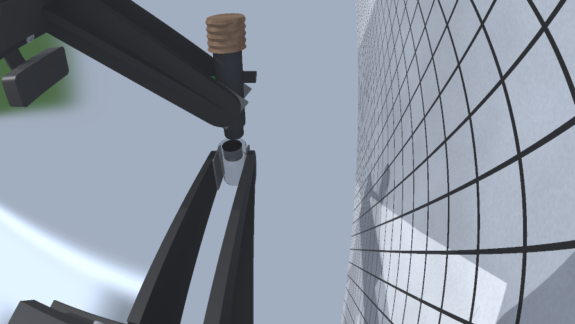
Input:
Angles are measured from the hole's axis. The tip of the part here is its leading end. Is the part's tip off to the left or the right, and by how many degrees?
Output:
The left, 1.5°
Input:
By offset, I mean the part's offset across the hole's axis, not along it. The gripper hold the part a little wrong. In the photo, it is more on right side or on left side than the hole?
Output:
Right side
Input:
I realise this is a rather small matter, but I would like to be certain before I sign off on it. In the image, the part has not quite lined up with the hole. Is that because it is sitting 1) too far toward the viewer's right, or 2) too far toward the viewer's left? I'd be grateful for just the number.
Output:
1
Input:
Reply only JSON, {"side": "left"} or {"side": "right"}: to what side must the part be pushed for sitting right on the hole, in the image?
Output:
{"side": "left"}
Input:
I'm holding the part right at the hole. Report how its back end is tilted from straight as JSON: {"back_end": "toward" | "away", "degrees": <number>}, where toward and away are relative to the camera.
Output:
{"back_end": "toward", "degrees": 2.4}
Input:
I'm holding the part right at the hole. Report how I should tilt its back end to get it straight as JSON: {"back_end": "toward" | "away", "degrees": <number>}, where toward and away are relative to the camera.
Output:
{"back_end": "away", "degrees": 2.4}
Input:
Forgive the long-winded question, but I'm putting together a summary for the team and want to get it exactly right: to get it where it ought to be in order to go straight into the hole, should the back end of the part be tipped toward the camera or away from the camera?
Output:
Away
